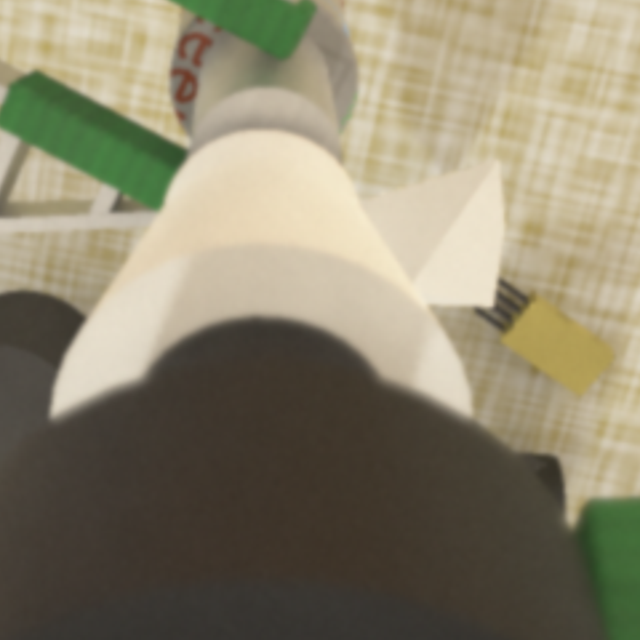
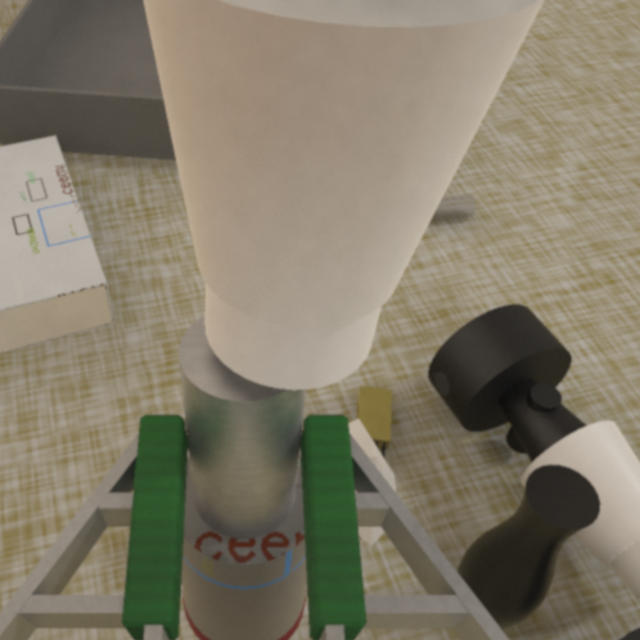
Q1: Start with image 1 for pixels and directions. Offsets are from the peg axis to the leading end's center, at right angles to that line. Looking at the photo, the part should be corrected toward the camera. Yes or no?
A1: Yes

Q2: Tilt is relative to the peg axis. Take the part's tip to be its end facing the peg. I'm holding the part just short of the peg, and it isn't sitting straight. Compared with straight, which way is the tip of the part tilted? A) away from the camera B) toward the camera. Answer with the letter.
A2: B

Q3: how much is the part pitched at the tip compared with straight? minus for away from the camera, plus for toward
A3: +3°

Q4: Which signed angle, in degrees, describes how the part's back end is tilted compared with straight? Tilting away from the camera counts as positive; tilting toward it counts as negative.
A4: +3°
